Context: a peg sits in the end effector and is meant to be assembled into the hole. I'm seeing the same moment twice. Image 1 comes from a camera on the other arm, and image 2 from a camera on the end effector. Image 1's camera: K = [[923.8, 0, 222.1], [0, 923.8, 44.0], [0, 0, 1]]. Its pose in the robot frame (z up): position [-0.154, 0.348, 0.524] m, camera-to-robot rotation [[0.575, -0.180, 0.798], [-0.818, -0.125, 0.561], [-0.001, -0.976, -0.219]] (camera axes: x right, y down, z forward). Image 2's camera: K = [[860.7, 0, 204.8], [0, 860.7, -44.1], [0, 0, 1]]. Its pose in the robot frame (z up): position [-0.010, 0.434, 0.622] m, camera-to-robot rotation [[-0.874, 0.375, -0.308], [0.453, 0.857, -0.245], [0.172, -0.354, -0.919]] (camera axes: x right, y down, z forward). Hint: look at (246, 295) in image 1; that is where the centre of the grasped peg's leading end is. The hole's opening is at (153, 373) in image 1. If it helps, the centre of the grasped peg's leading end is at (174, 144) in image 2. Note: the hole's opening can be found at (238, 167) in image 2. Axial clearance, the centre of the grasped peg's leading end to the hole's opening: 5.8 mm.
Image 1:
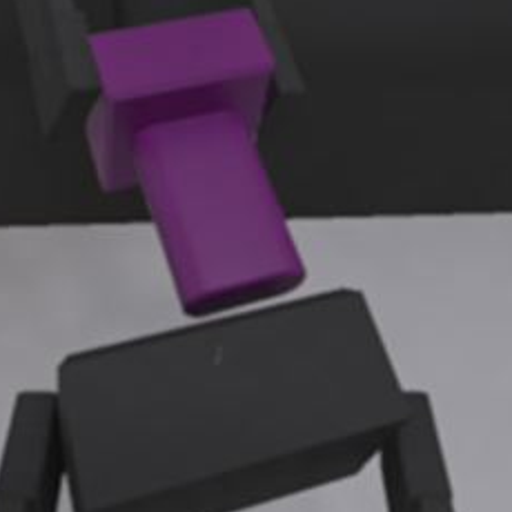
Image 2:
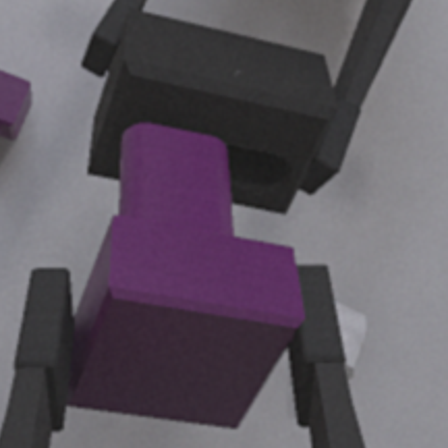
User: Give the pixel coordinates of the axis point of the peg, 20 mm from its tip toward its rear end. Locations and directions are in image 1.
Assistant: (207, 189)

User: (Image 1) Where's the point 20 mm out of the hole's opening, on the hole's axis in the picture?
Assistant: (123, 256)

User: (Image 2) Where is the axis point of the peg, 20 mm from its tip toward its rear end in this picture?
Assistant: (176, 226)

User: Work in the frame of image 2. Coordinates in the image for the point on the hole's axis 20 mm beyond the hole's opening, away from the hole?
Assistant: (245, 242)

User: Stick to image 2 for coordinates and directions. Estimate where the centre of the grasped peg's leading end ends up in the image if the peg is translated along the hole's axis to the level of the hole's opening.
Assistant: (174, 124)

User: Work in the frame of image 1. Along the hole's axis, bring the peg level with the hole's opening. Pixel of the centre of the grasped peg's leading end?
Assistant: (258, 330)

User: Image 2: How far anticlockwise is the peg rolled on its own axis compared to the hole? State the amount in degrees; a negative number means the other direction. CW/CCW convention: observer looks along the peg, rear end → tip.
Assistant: 0

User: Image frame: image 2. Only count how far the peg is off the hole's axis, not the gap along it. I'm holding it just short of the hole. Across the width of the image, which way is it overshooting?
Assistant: To the left.

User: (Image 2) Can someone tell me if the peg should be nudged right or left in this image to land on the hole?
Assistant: It should be nudged right.

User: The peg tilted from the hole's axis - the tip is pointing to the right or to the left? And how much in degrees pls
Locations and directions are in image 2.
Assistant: 1 deg left

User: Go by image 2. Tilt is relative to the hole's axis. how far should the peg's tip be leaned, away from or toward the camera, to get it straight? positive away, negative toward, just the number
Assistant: +3°

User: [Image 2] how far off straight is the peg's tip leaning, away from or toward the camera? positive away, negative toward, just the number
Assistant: -3°

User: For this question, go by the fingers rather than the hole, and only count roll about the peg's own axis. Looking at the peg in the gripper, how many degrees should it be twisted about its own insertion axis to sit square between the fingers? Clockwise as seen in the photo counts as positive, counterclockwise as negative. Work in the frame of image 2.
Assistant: -17°

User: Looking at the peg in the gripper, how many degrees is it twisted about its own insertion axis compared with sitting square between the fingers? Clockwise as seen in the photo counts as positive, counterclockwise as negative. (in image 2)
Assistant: 17°

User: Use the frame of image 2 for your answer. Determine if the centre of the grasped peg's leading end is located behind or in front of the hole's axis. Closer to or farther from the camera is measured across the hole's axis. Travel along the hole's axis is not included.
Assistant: in front

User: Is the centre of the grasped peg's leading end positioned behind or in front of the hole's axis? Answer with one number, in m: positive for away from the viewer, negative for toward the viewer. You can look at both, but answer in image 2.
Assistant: -0.012
